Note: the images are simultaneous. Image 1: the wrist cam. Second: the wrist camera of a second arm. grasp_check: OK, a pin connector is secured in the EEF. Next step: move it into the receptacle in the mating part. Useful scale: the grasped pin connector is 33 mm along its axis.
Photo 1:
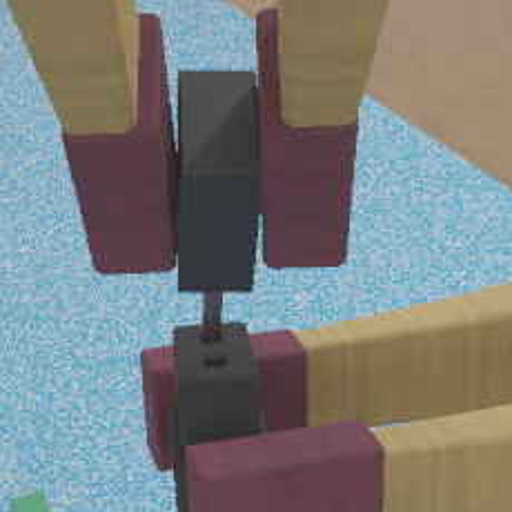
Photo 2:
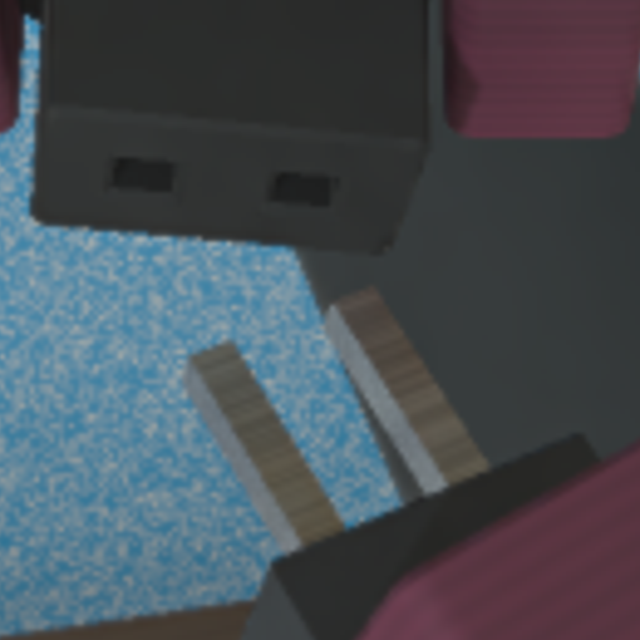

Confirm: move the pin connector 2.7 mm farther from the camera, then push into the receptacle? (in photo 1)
No. Swing the pin connector's rear end 4 degrees left and 29 degrees farther from the camera, pivoting on its leading end. Roll it 3 degrees counterclockwise, as seen from its rear end. Then make that move, and slide it straight in.
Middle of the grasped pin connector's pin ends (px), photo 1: [210, 303]
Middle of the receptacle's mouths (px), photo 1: [213, 348]
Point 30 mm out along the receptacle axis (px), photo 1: [199, 135]
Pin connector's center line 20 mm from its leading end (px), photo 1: [215, 198]
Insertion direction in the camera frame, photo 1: [0.05, 0.91, 0.42]
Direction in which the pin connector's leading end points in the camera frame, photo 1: [-0.04, 0.59, 0.80]
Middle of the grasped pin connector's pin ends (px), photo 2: [277, 333]
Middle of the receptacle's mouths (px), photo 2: [225, 189]
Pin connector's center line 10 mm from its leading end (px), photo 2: [380, 499]
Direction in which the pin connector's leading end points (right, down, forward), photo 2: [-0.49, -0.80, 0.36]
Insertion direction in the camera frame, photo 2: [0.00, -0.90, 0.45]
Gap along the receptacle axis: 7.8 mm
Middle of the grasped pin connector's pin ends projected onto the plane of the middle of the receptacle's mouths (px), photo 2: [279, 196]
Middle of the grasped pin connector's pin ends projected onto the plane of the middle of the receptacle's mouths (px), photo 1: [213, 357]
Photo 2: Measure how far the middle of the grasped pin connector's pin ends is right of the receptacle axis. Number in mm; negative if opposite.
2.7
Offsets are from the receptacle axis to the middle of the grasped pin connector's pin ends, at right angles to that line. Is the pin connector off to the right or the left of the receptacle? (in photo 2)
It's off to the right.
